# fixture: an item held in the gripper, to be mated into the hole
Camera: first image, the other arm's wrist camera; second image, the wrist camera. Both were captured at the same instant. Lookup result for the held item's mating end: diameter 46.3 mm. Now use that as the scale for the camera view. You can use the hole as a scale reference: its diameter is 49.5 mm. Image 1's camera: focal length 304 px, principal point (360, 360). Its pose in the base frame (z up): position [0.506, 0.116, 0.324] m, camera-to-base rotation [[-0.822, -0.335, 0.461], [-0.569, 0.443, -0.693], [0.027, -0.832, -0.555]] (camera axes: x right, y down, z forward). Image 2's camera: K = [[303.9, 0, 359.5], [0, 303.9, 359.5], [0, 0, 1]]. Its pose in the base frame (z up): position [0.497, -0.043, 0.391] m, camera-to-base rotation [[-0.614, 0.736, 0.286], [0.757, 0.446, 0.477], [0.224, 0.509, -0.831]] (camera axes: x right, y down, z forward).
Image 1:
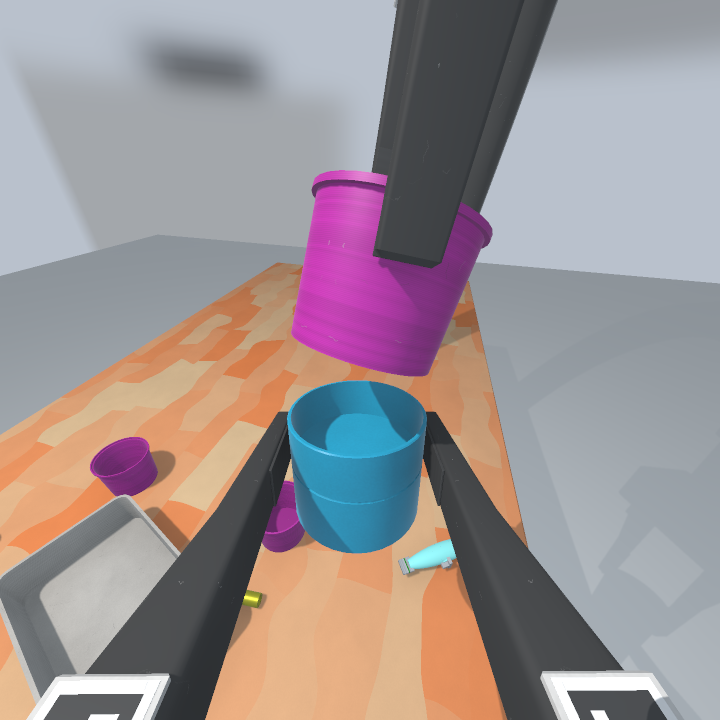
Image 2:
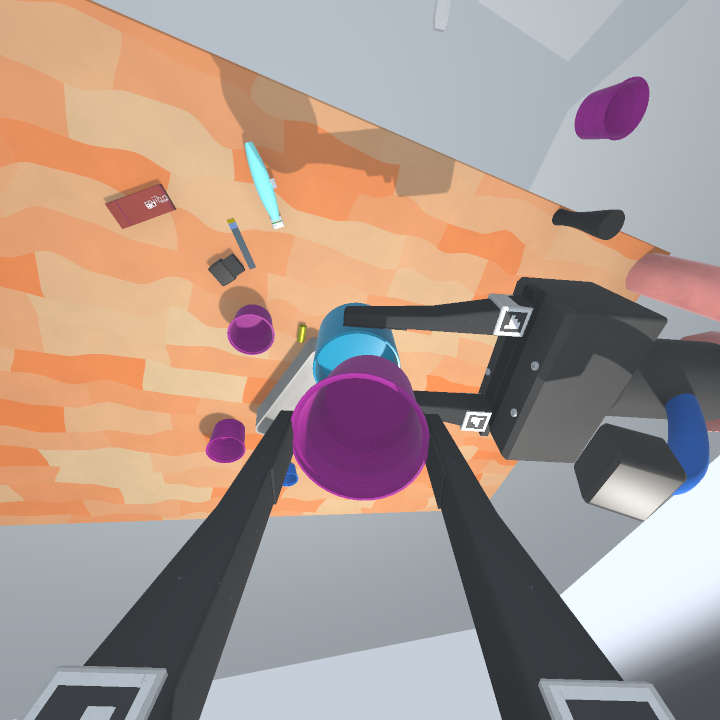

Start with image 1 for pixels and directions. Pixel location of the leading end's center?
(360, 350)
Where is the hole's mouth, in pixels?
(357, 410)
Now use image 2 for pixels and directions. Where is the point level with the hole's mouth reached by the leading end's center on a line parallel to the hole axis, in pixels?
(365, 369)
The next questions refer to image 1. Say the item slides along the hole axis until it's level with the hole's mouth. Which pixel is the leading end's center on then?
(360, 418)
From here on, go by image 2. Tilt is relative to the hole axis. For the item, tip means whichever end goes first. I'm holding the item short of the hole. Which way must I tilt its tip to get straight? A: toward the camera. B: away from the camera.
A
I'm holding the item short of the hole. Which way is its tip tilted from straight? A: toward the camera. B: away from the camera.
B
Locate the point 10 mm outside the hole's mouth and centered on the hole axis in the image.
(357, 380)
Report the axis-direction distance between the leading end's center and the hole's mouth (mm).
27 mm
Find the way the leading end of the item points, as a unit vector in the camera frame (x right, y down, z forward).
[0.12, -0.26, 0.96]
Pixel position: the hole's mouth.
(356, 370)
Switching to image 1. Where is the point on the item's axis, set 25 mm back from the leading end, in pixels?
(383, 274)
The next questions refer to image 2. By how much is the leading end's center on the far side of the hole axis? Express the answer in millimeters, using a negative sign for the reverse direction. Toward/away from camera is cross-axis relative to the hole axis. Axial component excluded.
0
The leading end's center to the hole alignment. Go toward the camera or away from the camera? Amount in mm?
0 mm
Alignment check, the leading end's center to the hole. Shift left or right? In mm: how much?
Left, 5 mm
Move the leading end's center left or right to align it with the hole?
Left
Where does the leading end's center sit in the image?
(368, 398)
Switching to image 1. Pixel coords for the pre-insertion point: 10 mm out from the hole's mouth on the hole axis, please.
(357, 387)
